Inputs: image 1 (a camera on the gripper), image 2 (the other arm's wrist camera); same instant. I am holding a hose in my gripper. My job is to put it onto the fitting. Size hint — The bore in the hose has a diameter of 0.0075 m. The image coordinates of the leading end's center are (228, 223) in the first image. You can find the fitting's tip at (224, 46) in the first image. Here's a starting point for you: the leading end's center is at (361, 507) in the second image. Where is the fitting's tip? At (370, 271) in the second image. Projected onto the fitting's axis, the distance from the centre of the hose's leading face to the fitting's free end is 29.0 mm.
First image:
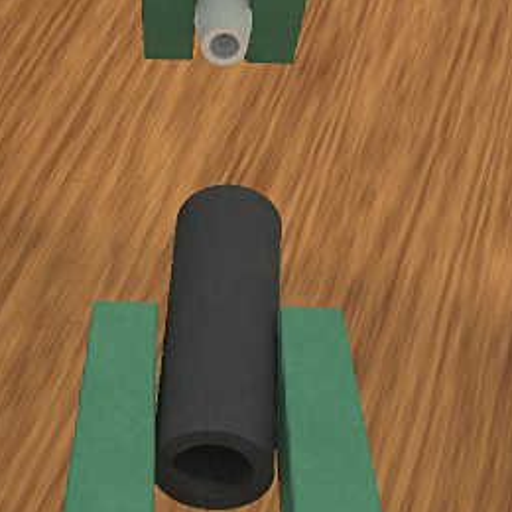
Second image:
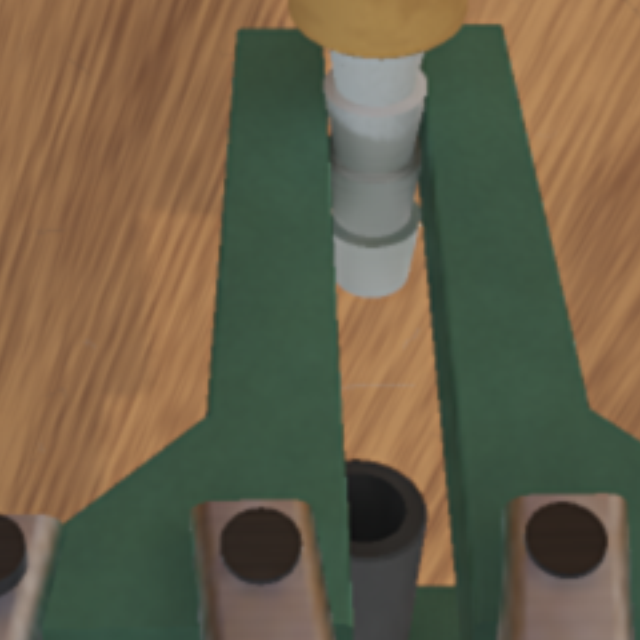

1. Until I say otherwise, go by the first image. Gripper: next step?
Swing the hose's rear end 4° right, pivoting on its leading end. Shift the hose 2.5 mm to the near side. Then slide it straight on.
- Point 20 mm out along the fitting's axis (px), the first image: (228, 151)
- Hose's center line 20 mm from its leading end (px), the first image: (219, 359)
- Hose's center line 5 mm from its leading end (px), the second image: (356, 546)
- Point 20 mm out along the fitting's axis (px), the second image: (365, 456)
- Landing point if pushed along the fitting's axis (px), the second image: (368, 248)
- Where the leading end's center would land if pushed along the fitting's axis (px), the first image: (222, 64)
